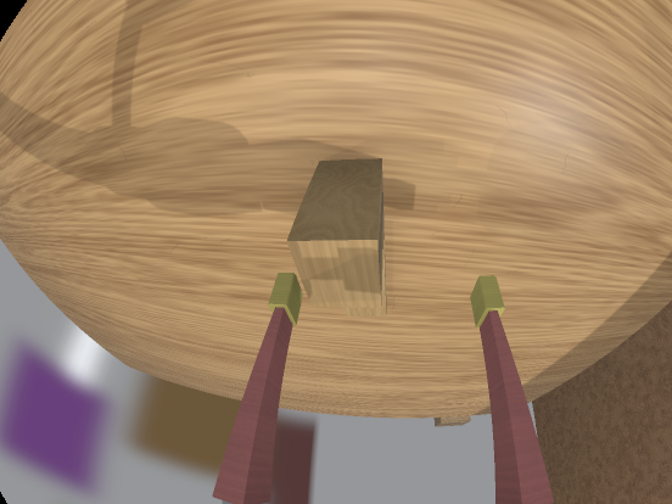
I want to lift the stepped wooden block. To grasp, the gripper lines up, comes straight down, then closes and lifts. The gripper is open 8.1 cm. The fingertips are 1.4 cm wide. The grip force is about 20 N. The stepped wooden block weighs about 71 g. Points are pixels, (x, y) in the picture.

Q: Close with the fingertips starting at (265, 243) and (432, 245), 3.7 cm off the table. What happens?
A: It's held firmly, and lifts cleanly.
